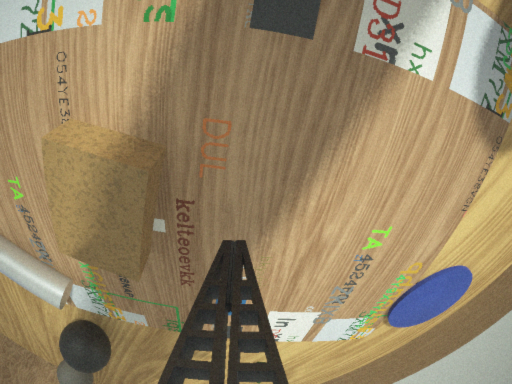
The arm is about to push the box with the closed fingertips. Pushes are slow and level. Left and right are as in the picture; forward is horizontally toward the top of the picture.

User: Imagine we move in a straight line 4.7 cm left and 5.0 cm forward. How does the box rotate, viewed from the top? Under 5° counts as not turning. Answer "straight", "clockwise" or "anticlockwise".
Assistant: anticlockwise

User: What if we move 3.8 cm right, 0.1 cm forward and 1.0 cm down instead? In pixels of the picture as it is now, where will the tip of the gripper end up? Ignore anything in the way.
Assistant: (308, 229)

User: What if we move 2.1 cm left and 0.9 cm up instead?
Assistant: (188, 257)

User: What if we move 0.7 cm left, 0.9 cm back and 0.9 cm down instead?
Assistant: (224, 245)

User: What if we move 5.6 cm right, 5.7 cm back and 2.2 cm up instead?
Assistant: (330, 331)

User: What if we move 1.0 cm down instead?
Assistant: (235, 232)

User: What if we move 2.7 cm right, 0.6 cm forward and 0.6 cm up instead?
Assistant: (293, 244)
